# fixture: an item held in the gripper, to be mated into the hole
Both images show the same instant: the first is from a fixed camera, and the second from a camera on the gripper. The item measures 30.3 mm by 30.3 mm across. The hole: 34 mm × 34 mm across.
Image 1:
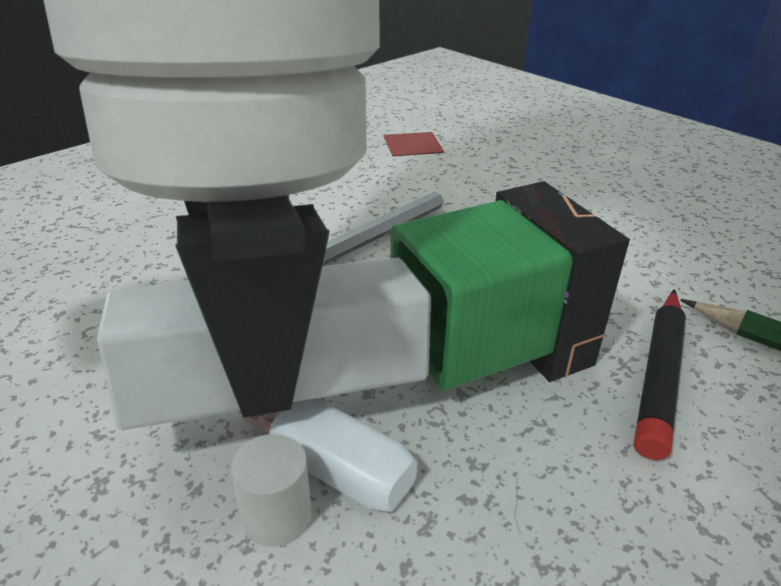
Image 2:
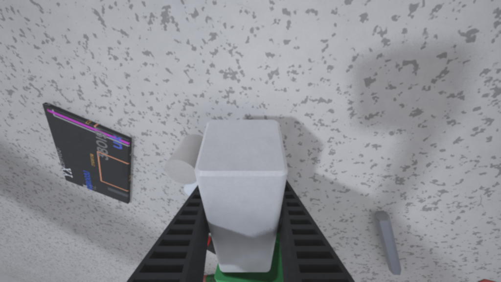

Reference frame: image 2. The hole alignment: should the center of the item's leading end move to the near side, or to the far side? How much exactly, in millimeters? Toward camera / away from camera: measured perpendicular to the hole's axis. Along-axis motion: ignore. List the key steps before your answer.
Image 2: leading end at (245, 245), hole at (252, 248)
Image 1: leading end at (414, 316), hole at (417, 307)
Let g be the gap along the axis, d the offset away from image 2's camera, and s the offset to the right in image 2
s ≈ -3.8 mm
In image 2 it looks 2.9 mm out along the axis: 0.46 g + 0.89 d + 0.02 s = 2.9
In image 1 it looks 1.6 mm out along the axis: 0.92 g + 0.09 d + 0.37 s = 1.6
Solving: g = 3.1 mm, d = 1.7 mm
So: 1.7 mm to the near side
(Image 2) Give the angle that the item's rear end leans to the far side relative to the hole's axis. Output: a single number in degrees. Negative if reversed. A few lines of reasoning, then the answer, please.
Leading end at (245, 245)
50 mm back along its center line: (244, 201)
If it were straight, that would be at (229, 196)
The difference has a component of 9.2 px to the near side
At about 1.61 px/mm, that's 9.2 / 1.61 = 5.7 mm
Its rear end leans asin(5.7 / 50) = 7° that way, so its leading end points to the far side
So: -7
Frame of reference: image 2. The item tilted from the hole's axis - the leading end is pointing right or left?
Left
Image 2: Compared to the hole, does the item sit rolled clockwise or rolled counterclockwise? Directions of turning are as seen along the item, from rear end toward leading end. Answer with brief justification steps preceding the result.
Across its leading end, its midline runs from (223, 245) to (267, 245)
Matched to the hole, that would run from (224, 242) to (267, 250)
So it's rolled about 10° counterclockwise
So: Counterclockwise
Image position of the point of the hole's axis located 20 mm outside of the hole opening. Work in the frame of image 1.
(360, 323)
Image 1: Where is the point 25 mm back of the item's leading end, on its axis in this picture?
(336, 327)
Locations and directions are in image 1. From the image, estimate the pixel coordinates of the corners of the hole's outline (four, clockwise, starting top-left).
(394, 236), (446, 293), (440, 379), (393, 318)
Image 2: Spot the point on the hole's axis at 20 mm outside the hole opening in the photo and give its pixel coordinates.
(247, 232)
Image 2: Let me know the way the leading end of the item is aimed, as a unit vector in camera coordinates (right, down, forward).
[0.00, 0.76, 0.65]
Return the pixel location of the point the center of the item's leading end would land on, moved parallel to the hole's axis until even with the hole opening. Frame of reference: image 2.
(246, 248)
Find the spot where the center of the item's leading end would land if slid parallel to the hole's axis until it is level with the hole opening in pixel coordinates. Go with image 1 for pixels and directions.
(423, 313)
